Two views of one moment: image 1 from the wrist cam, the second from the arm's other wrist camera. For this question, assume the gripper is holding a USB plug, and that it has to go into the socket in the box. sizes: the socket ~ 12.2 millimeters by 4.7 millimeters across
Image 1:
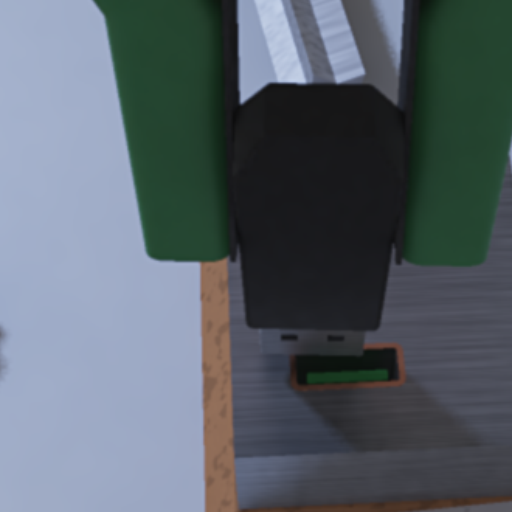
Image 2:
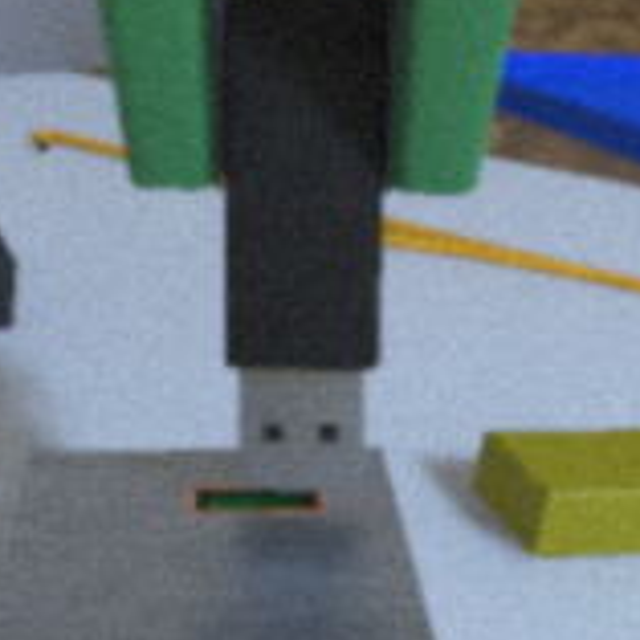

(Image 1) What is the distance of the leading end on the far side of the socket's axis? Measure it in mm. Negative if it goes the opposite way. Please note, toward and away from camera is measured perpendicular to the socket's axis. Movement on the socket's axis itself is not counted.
2

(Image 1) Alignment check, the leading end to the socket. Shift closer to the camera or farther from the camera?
Closer

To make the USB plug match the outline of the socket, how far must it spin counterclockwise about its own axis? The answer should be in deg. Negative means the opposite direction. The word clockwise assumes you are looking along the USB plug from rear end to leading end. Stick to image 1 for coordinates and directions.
4

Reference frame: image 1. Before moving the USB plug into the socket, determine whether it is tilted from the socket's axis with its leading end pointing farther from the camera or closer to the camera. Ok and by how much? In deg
Farther, 12°

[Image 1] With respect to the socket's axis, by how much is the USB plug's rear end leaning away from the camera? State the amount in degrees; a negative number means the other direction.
-12

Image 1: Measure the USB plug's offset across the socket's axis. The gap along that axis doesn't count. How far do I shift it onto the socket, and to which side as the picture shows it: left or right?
4 mm to the right

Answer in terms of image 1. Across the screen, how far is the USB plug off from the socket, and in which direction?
4 mm to the left
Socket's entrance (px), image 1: (347, 366)
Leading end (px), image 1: (312, 337)
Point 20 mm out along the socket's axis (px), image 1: (352, 266)
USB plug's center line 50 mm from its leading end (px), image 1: (319, 120)
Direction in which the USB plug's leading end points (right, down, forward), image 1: [0.00, 0.31, 0.95]
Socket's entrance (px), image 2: (257, 499)
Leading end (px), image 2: (300, 484)
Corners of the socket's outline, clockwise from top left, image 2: (195, 489), (317, 487), (320, 510), (195, 512)
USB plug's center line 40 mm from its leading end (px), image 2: (304, 63)
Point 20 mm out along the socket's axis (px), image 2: (258, 310)
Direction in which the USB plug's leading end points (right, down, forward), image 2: [-0.01, 0.99, 0.16]
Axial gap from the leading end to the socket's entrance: 3 mm
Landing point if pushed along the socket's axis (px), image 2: (299, 511)
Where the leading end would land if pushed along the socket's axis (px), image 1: (311, 350)

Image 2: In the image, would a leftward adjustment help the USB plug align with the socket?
Yes

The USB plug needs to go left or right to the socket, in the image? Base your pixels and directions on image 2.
Left

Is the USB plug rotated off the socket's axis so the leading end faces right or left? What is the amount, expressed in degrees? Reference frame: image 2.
0°
